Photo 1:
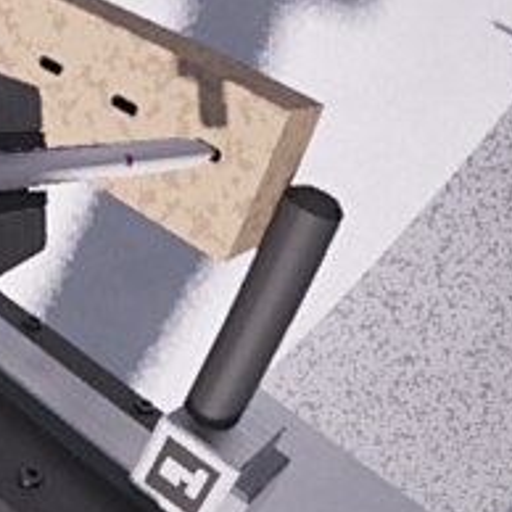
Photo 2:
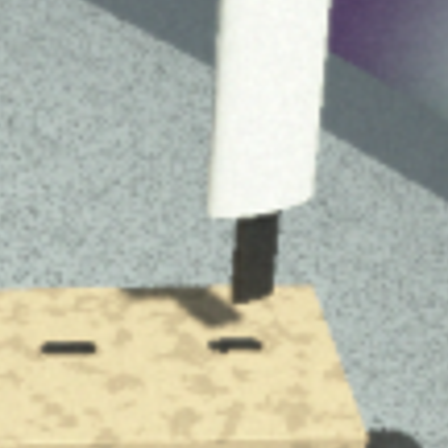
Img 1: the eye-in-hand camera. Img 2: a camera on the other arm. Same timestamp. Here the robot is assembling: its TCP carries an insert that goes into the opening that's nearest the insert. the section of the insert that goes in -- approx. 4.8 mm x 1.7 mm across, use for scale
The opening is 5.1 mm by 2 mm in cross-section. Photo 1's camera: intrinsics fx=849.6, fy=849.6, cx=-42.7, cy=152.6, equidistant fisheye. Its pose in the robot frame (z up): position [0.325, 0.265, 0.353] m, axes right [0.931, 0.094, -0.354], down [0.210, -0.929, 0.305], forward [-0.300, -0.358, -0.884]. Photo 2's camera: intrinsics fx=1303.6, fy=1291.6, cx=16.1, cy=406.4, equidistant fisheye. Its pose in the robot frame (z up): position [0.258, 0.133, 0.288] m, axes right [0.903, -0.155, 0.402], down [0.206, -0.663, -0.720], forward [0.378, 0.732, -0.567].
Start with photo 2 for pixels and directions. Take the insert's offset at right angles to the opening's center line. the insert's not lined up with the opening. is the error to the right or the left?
to the right
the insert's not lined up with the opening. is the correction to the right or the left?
to the left
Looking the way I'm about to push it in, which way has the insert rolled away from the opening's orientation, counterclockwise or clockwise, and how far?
Counterclockwise, 28°.
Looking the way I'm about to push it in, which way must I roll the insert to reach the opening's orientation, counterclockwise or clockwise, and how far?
Clockwise, 28°.
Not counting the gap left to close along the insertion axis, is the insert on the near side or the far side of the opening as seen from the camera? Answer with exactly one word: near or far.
far
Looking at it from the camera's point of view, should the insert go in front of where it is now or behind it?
front
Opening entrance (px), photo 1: [206, 150]
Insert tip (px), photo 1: [202, 150]
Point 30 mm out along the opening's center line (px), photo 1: [93, 175]
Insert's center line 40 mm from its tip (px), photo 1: [41, 166]
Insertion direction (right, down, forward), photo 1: [0.69, -0.10, 0.72]
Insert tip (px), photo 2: [251, 297]
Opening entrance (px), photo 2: [235, 345]
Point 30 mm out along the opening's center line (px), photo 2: [259, 53]
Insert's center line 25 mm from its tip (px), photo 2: [272, 45]
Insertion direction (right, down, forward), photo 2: [0.02, 0.80, 0.60]
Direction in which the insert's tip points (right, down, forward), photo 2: [0.00, 0.84, 0.54]
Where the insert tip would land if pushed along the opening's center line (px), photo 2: [247, 338]
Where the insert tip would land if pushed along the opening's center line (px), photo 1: [216, 147]
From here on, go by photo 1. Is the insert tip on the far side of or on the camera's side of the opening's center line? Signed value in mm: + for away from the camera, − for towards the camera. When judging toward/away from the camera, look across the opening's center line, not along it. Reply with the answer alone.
-2
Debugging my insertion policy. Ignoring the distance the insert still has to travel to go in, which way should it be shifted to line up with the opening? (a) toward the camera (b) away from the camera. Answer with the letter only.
b
